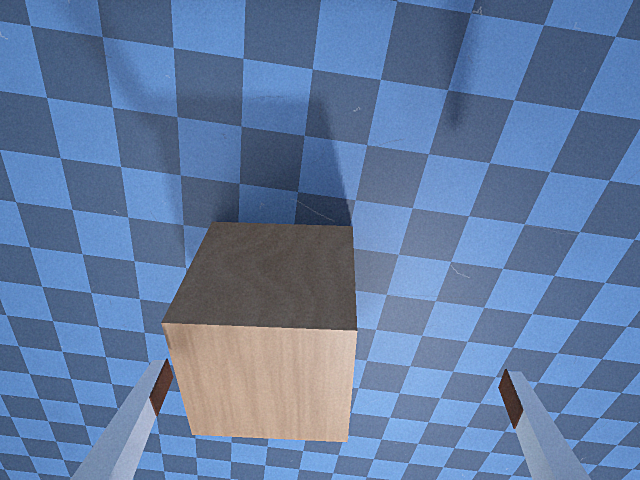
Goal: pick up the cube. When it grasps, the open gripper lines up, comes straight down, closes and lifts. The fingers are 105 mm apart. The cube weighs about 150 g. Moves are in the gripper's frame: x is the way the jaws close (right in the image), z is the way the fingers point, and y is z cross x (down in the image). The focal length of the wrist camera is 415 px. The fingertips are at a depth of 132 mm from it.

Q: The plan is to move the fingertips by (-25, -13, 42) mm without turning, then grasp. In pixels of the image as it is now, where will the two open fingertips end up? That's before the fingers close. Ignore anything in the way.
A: (138, 256) and (408, 261)

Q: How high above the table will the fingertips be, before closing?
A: 27 mm

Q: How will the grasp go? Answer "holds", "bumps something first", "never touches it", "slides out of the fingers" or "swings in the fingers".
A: holds

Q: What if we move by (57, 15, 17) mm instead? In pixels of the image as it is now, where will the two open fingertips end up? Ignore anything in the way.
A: (346, 361) and (638, 370)

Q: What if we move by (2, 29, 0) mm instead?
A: (192, 420) and (487, 431)
